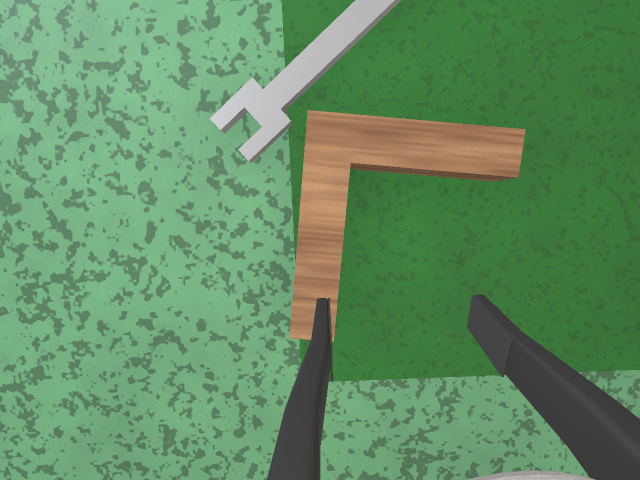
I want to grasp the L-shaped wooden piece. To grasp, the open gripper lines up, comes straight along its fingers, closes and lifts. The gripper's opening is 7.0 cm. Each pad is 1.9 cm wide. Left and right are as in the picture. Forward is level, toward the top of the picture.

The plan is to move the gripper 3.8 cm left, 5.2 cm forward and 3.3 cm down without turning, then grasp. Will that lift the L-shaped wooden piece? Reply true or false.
true

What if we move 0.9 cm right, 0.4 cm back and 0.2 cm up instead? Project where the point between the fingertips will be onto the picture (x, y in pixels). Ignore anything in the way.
(417, 322)

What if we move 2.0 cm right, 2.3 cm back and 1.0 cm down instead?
(430, 348)

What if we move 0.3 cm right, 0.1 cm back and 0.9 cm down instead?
(400, 308)

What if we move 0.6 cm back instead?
(399, 324)
